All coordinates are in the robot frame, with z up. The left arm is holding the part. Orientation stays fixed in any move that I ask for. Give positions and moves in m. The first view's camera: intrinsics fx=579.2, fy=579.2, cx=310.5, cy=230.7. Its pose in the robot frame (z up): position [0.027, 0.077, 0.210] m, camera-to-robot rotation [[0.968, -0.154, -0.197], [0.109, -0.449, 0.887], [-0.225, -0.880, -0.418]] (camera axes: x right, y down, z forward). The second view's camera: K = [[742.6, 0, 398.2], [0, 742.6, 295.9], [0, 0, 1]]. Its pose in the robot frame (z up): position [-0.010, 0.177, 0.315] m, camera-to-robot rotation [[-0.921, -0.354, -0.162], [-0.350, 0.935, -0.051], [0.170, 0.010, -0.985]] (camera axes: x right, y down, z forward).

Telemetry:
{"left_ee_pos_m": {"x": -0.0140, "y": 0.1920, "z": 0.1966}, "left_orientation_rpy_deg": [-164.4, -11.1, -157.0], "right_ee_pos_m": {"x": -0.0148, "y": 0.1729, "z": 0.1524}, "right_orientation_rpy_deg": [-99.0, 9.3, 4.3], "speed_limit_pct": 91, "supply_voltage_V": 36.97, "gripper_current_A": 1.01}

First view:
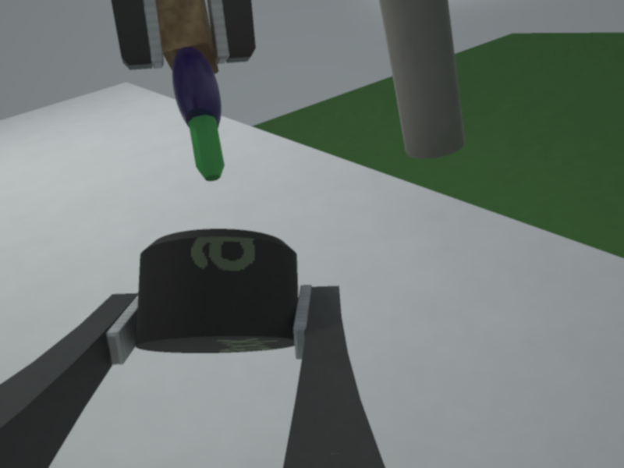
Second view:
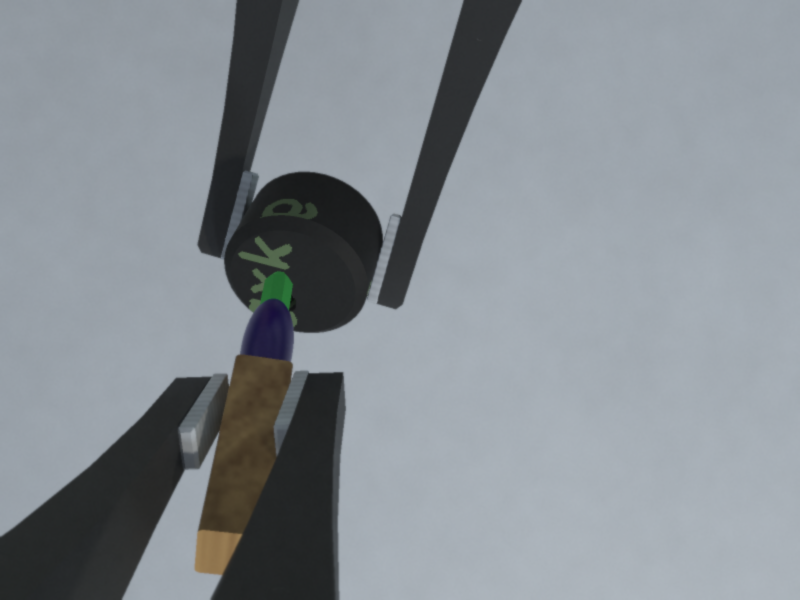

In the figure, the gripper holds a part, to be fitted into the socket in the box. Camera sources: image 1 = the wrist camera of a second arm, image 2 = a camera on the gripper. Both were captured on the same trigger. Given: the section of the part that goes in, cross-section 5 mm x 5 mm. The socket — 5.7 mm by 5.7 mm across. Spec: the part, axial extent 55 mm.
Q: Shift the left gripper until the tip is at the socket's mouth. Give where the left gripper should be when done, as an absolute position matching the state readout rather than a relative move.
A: {"x": -0.0163, "y": 0.1962, "z": 0.1783}
